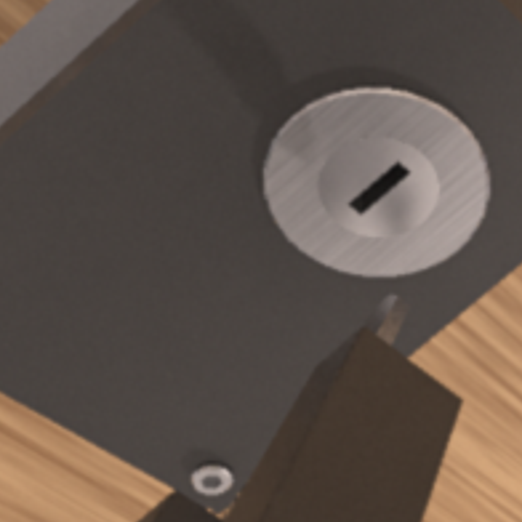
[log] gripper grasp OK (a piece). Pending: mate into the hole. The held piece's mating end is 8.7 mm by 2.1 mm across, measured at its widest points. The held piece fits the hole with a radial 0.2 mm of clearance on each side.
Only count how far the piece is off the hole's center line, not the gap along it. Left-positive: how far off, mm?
-3.3 mm

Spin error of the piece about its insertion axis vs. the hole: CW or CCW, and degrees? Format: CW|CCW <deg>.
CCW 5

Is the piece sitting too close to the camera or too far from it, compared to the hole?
Too far

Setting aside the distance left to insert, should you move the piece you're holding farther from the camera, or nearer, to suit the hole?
Nearer

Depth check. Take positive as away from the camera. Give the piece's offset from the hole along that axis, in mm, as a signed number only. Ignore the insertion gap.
+11.2

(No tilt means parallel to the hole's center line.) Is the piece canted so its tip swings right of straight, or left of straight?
Right
